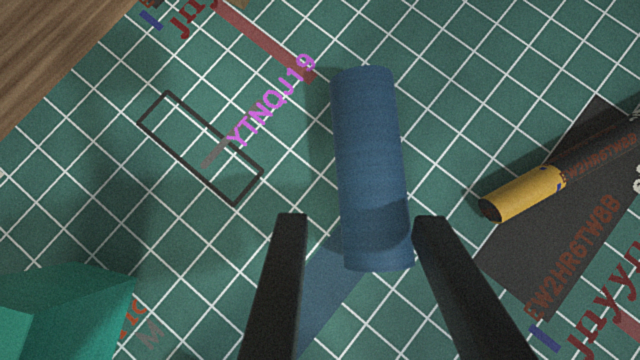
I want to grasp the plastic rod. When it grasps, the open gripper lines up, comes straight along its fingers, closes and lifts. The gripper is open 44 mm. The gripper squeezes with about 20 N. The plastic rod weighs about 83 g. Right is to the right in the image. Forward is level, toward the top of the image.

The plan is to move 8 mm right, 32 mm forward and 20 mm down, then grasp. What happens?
It's held firmly, and lifts cleanly.

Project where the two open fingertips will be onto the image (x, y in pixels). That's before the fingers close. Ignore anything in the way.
[327, 158] and [412, 160]
